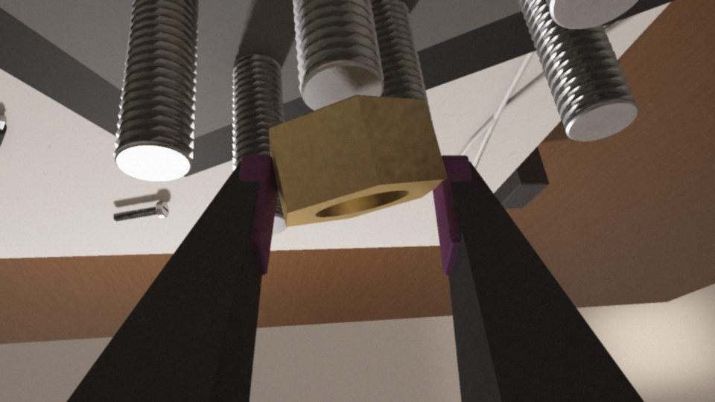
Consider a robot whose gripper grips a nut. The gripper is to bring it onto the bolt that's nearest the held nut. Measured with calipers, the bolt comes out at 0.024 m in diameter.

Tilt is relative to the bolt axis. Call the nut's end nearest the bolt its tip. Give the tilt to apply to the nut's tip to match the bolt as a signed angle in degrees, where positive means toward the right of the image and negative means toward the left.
+7°
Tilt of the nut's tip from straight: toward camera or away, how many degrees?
Toward, 17°
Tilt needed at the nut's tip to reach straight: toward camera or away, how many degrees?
Away, 17°
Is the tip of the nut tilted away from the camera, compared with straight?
No
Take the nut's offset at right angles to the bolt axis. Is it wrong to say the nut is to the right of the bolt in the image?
Yes
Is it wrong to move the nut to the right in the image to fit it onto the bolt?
No
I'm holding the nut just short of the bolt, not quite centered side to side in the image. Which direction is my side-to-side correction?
Rightward.
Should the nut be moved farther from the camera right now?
Yes
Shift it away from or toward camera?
Away
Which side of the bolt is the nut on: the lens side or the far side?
the lens side
